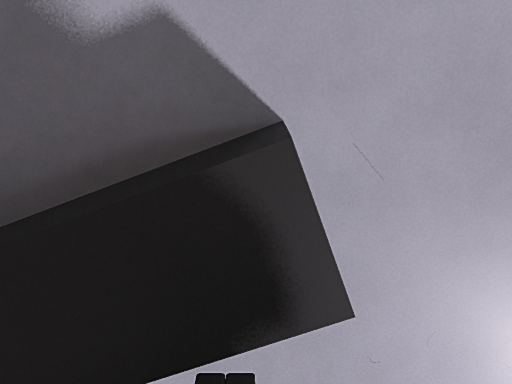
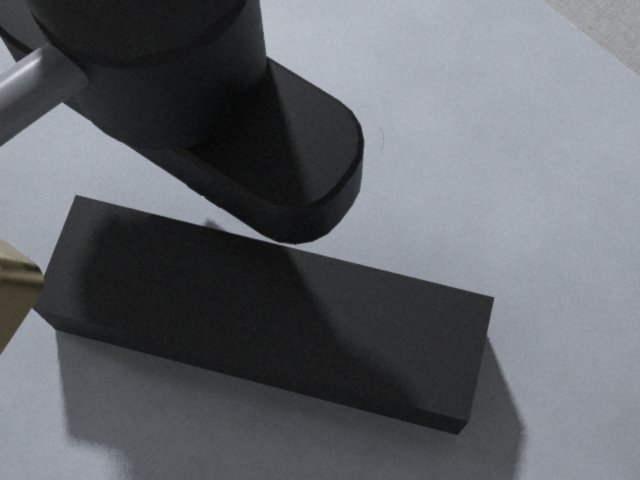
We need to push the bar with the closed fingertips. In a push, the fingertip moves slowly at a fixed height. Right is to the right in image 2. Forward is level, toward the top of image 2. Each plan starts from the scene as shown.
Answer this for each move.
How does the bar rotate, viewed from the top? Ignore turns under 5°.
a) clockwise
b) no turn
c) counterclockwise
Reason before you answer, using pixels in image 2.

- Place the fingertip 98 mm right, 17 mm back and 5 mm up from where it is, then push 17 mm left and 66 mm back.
Center of mass: (265, 314)
Path: (465, 224) to (426, 398)
Looking along the push, its line passes 63 mm left of the center of mass.
Pushing on the left turns it clockwise.
Answer: a

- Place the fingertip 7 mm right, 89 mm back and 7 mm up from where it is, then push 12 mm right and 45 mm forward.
Center of mass: (265, 314)
Path: (215, 416) to (253, 293)
Looking along the push, its line passes 6 mm left of the center of mass.
Pushing on the left turns it clockwise.
Answer: a

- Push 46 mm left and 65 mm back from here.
Center of mass: (265, 314)
Path: (208, 190) to (75, 353)
Looking along the push, its line passes 49 mm right of the center of mass.
Pushing on the right turns it counterclockwise.
Answer: c

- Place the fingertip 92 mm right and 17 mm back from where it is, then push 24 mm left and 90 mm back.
Center of mass: (265, 314)
Path: (446, 231) to (390, 472)
Looking along the push, its line passes 57 mm left of the center of mass.
Pushing on the left turns it clockwise.
Answer: a

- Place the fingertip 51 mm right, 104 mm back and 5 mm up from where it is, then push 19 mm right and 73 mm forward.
Center of mass: (265, 314)
Path: (342, 460) to (392, 259)
Looking along the push, its line passes 40 mm right of the center of mass.
Pushing on the right turns it counterclockwise.
Answer: c

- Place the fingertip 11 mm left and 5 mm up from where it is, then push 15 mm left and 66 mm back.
Center of mass: (265, 314)
Path: (177, 186) to (125, 355)
Looking along the push, its line passes 45 mm right of the center of mass.
Pushing on the right turns it counterclockwise.
Answer: c

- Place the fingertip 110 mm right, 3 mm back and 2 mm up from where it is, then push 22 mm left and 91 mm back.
Center of mass: (265, 314)
Path: (492, 193) to (448, 432)
Looking along the push, its line passes 73 mm left of the center of mass.
Pushing on the left turns it clockwise.
Answer: a

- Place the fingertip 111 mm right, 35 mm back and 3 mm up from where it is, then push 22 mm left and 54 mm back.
Center of mass: (265, 314)
Path: (502, 271) to (449, 416)
Looking along the push, its line passes 75 mm left of the center of mass.
Pushing on the left turns it clockwise.
Answer: a
